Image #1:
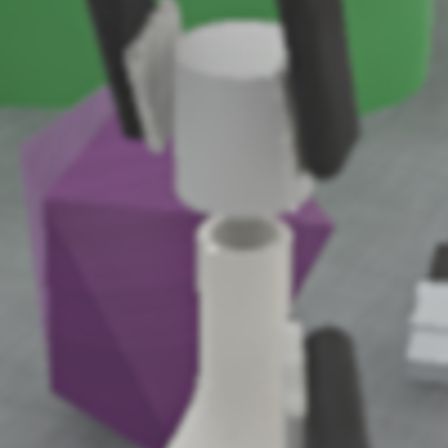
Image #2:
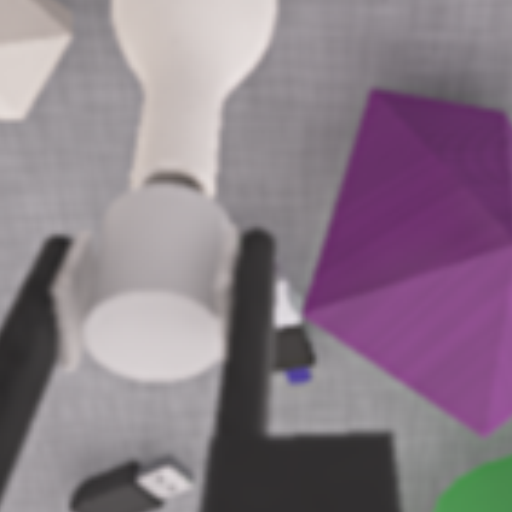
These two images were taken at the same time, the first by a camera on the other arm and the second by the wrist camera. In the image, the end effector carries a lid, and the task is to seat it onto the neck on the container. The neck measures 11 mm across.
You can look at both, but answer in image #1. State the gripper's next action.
It's lined up and straight, so guide it straight on.
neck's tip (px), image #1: x=244, y=232
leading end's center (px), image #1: x=244, y=187
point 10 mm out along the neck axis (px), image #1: x=243, y=160
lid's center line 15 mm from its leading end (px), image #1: x=243, y=73
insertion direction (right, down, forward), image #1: [-0.01, 0.88, 0.48]
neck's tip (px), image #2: x=171, y=195
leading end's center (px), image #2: x=167, y=228
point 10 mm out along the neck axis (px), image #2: x=165, y=249
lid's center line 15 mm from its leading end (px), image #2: x=156, y=317
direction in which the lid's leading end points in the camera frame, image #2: [-0.03, -0.65, 0.76]
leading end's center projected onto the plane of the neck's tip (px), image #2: x=171, y=195
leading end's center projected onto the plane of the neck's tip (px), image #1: x=244, y=232
